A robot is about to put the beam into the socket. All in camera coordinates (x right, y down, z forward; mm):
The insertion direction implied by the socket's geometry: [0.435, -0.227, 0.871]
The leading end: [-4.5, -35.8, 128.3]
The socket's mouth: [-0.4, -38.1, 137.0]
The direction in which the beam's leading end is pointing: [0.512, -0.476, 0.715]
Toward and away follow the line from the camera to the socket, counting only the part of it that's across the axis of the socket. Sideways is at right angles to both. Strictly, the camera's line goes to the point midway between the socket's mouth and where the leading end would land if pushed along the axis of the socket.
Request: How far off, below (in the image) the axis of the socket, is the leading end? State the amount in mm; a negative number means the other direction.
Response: 0.0

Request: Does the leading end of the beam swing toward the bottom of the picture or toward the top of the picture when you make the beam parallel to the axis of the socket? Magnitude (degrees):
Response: Down, 16°

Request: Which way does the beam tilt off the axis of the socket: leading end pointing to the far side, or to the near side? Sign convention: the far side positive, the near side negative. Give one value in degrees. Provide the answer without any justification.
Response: -6

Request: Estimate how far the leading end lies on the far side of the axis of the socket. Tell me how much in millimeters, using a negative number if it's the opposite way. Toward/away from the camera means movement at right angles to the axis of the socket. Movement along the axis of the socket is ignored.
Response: -0.2
